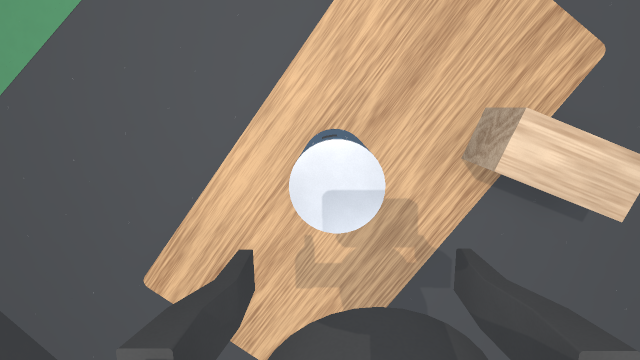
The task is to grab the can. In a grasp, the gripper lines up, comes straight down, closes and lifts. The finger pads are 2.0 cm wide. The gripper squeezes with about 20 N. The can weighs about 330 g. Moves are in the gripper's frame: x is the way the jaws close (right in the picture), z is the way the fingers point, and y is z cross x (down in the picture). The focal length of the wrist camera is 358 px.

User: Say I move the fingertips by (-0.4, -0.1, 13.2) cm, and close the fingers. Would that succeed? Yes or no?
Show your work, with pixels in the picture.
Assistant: Open fingertips: (283, 197) and (394, 196)
Their height above the table: 7.9 cm
Way in: clear.
The fingers overlap it by 4.3 cm from their tips.
Width at the pads: 6.3 cm
Once gripped, the pads press on it about 15° from head-on.
Weight: about 330 g
Center of mass: (335, 171), 1.8 cm horizontally from the middle of where it's gripped
The pads can hold that.
Answer: Yes

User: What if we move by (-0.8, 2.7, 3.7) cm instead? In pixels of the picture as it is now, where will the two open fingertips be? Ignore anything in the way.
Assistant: (255, 286) and (414, 286)

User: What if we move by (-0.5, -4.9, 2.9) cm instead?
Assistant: (250, 155) and (430, 153)

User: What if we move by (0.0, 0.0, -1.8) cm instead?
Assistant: (245, 289) and (470, 289)

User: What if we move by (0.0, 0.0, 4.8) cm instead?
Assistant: (271, 233) and (426, 232)

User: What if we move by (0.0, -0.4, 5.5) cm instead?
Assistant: (272, 222) and (423, 221)

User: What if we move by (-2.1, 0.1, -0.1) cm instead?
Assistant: (207, 274) and (407, 274)

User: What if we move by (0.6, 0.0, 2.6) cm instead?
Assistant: (276, 248) and (450, 247)
